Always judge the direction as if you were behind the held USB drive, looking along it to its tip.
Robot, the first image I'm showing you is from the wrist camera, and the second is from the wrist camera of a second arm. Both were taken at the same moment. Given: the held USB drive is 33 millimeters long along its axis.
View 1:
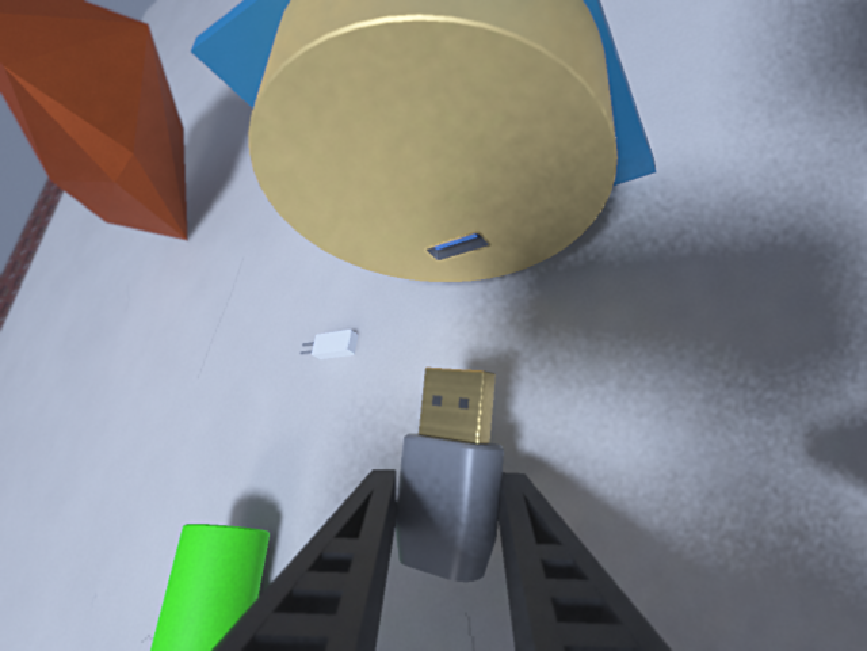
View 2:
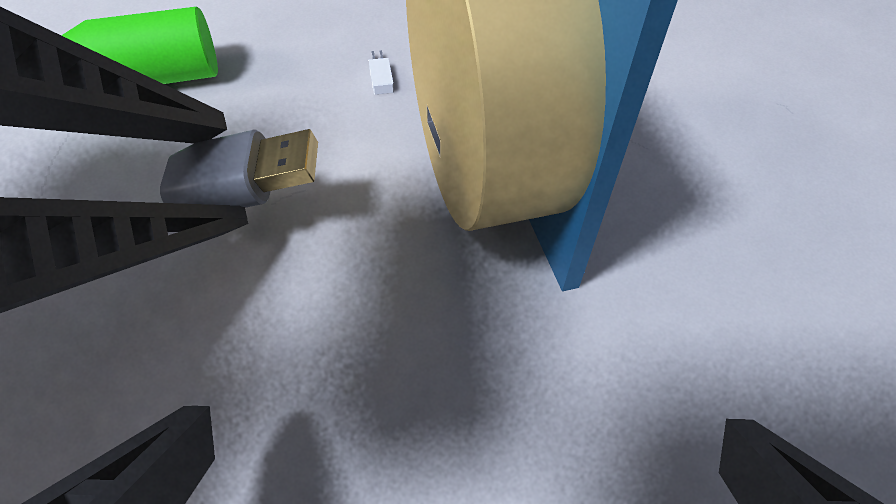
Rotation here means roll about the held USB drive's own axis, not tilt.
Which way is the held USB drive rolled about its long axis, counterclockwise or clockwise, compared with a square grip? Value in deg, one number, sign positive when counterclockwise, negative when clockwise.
30
